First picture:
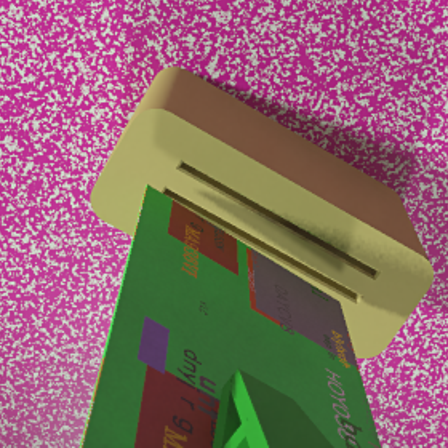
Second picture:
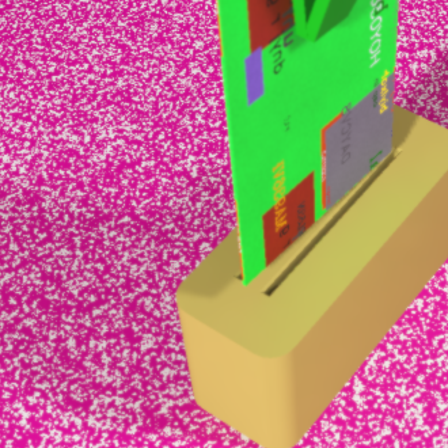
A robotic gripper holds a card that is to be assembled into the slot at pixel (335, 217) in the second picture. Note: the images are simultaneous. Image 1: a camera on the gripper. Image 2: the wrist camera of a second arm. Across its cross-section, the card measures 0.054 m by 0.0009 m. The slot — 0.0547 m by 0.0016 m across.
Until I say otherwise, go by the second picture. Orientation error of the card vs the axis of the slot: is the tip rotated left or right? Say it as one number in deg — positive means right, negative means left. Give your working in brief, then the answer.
Tip at (320, 215)
50 mm back along its center line: (318, 45)
If it were straight, that would be at (318, 51)
The difference has a component of 0.2 px right
At about 5.01 px/mm, that's 0.2 / 5.01 = 0.0 mm
Its rear end leans asin(0.0 / 50) = 0° that way
Final answer: 0
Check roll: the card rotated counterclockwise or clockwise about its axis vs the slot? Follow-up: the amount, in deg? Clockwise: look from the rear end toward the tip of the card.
clockwise, 3°
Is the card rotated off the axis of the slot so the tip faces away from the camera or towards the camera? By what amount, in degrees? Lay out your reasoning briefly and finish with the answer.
Tip at (320, 215)
50 mm back along its center line: (318, 45)
If it were straight, that would be at (318, 51)
The difference has a component of 6.8 px away from the camera
At about 3.35 px/mm, that's 6.8 / 3.35 = 2.0 mm
Its rear end leans asin(2.0 / 50) = 2° that way, so its tip points towards the camera
Final answer: towards, 2°
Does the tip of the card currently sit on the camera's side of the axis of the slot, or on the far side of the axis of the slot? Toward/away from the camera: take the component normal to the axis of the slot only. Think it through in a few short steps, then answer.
The second picture: tip at (320, 215), slot at (335, 217)
The first picture: tip at (245, 245), slot at (263, 246)
Let g be the gap along the axis, d the offset away from the second picture's camera, and s the offset to the right in the second picture
s ≈ -3.4 mm
In the second picture it looks 0.4 mm out along the axis: 0.65 g + 0.76 d + 0.01 s = 0.4
In the first picture it looks -4.3 mm across the axis (right is positive): 1.0 d + 0.05 s = -4.3
Solving: g = 5.5 mm, d = -4.1 mm
Final answer: camera's side
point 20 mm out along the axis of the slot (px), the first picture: (264, 290)
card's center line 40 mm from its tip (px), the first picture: (251, 348)
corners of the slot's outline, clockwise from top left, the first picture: (168, 190), (358, 295), (354, 300), (165, 195)
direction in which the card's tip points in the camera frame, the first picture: [-0.04, -0.23, 0.97]
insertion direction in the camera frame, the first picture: [0.00, -0.23, 0.97]
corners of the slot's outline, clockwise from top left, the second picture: (393, 149), (398, 152), (271, 292), (265, 288)
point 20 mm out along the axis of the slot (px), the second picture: (335, 159)
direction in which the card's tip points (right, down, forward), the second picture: [0.01, 0.66, 0.75]
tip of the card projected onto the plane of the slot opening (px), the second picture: (321, 230)
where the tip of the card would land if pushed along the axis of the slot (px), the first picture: (245, 234)
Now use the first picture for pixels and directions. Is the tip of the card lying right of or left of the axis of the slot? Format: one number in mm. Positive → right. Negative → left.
-4.3
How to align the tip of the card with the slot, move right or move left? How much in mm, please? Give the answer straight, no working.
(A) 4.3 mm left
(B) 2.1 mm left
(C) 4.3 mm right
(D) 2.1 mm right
C
